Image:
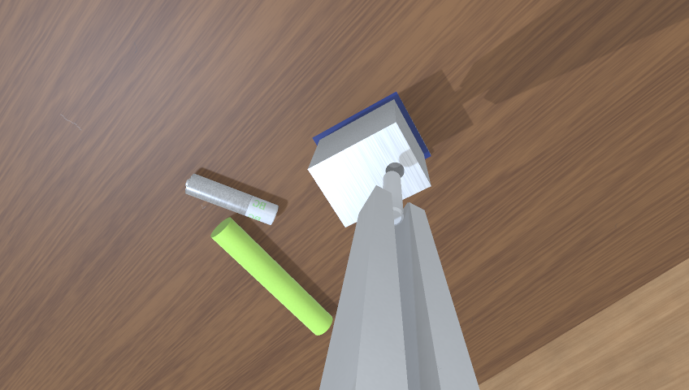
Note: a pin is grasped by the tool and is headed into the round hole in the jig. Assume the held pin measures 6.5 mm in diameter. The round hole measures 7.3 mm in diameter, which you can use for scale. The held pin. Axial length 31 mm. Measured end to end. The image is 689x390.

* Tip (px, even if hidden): [391, 178]
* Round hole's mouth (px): [394, 171]
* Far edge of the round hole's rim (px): [395, 179]
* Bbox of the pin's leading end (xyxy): [385, 172, 398, 184]
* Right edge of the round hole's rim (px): [404, 170]
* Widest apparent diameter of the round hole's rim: 19 px
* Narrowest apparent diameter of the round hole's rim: 17 px
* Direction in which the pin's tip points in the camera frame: [0.08, -0.41, 0.91]
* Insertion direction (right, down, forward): [0.08, -0.41, 0.91]
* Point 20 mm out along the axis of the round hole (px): [396, 192]
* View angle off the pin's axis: 22°
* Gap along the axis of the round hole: 11 mm
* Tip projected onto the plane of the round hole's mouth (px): [391, 168]
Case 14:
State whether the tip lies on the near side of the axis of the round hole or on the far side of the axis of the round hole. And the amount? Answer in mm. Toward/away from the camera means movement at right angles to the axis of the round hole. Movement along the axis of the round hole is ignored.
1 mm to the near side
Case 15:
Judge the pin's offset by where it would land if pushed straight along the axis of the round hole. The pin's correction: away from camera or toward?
Away from the camera.
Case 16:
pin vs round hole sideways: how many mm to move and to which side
1 mm, right
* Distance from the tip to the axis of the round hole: 2 mm
